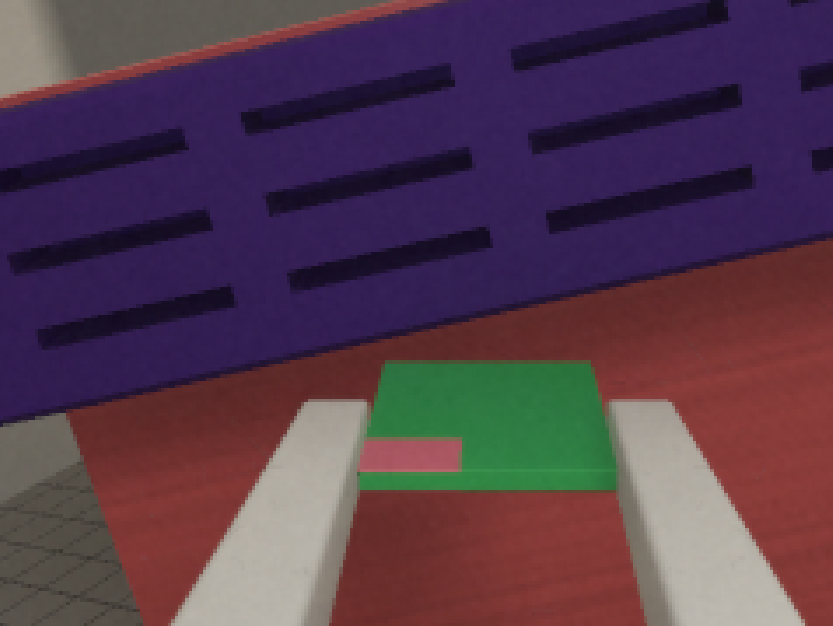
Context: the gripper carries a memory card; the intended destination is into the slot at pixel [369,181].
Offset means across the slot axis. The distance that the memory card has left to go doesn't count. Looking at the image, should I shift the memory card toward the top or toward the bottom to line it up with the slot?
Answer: Shift it toward the top of the image.
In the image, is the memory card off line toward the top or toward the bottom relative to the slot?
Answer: Toward the bottom
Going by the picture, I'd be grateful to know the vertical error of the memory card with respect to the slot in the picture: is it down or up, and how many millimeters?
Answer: Down, 21 mm
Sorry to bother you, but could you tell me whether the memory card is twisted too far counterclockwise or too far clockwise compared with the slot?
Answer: Clockwise
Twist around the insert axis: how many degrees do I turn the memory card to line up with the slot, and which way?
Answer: 13.0°, counterclockwise
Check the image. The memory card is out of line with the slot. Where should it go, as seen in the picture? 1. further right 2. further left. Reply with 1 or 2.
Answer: 2
